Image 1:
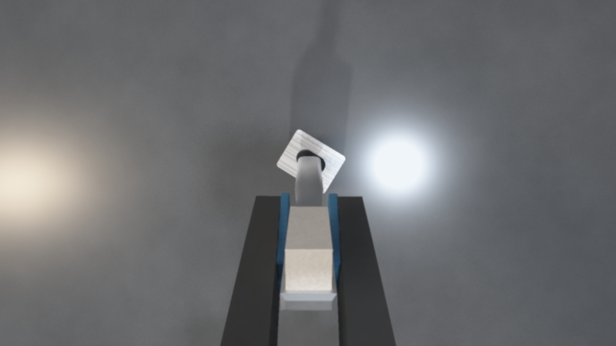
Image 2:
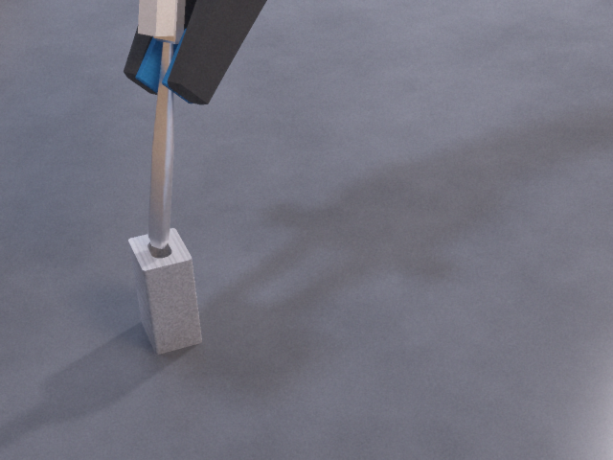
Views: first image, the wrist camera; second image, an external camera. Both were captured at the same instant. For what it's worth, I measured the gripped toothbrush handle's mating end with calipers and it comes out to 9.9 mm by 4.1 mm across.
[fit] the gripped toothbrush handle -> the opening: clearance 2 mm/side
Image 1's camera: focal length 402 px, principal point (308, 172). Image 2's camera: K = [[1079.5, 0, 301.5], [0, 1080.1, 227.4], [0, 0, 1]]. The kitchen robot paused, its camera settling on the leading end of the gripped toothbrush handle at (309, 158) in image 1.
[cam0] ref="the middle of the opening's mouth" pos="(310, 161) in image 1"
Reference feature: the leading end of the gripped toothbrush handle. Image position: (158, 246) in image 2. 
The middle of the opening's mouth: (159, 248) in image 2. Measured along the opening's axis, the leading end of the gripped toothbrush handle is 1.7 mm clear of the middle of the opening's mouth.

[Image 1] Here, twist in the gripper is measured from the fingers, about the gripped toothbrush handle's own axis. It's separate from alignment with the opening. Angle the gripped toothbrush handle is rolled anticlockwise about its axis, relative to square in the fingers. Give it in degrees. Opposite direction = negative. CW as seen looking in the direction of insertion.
0.0
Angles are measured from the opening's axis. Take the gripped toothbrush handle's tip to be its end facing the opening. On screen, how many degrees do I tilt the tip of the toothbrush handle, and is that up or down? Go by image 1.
17.3°, down
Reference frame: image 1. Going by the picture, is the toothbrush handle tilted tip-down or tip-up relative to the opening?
tip-up
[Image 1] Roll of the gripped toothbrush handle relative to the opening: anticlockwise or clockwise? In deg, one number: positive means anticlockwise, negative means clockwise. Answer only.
30.5
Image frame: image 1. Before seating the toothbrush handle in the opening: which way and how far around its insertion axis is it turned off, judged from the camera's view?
counterclockwise 30.5°
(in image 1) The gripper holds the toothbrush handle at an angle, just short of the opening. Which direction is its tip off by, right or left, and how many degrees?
Left, 3.5 degrees
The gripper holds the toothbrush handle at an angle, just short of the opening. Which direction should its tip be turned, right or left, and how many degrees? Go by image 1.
Right, 3.5 degrees
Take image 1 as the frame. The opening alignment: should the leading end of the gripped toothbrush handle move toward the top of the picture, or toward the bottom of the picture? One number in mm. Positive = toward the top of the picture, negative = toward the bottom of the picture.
-1.1
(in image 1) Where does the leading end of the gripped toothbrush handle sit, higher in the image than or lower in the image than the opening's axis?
higher
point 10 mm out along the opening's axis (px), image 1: (309, 161)
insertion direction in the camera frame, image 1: [0.07, -0.01, 1.00]
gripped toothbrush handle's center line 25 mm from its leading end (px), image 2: (161, 183)
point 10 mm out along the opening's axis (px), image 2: (156, 226)
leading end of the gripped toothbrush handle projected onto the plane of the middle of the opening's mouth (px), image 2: (158, 250)
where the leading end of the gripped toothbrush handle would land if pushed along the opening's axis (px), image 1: (309, 159)
